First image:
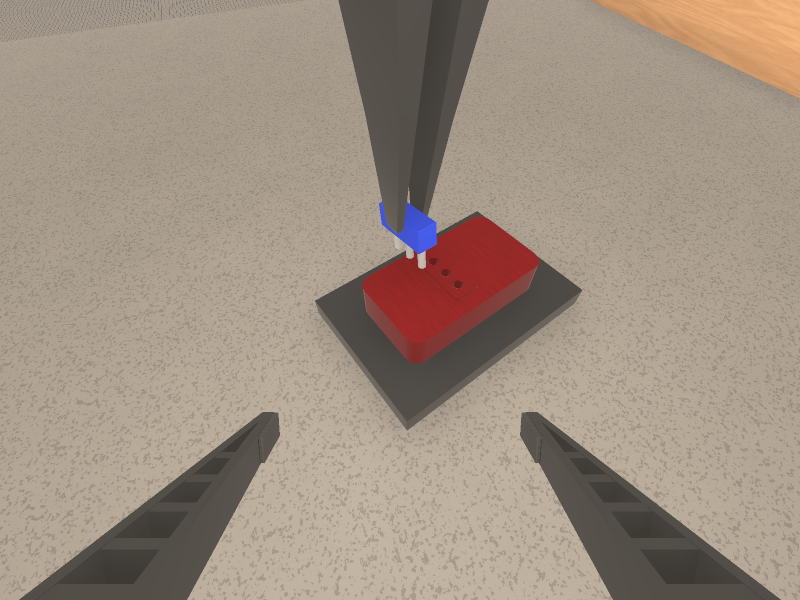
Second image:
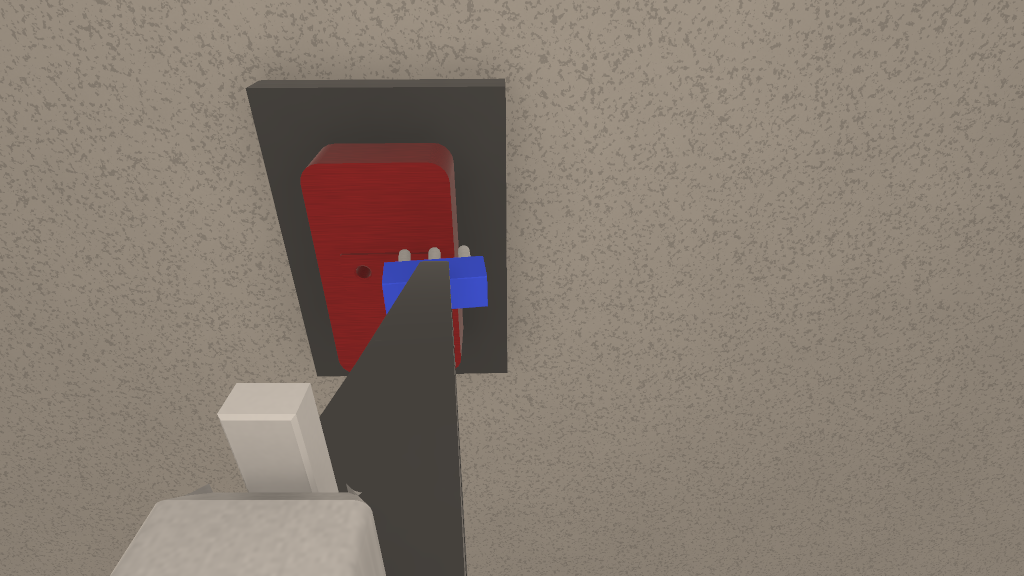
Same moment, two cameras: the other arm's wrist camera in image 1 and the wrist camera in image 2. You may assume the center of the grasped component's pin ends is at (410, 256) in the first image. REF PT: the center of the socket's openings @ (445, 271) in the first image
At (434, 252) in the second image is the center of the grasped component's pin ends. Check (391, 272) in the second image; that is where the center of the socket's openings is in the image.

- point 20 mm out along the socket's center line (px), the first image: (447, 249)
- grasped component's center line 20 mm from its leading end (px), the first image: (408, 230)
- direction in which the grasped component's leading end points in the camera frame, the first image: [0.08, 0.67, 0.74]
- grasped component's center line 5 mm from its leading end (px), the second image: (434, 258)
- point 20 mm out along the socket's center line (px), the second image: (383, 297)
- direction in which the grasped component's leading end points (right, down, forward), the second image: [-0.14, -0.53, 0.84]
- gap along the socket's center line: 0.5 cm
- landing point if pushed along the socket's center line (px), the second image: (435, 246)
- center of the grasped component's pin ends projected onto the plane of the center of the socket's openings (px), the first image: (410, 262)

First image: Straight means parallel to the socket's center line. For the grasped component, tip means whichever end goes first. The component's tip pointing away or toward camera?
toward

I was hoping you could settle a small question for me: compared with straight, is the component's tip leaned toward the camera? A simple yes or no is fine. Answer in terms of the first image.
Yes

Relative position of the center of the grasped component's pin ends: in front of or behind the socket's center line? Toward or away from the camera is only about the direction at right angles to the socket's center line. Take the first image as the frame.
behind

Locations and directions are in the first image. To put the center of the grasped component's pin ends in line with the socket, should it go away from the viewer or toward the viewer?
toward

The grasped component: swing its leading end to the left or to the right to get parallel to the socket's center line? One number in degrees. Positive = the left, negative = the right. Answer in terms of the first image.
4

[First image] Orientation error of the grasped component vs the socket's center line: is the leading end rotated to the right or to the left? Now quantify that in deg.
4° right

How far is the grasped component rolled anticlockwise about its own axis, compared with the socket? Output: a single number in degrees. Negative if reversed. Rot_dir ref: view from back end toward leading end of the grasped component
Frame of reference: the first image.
0
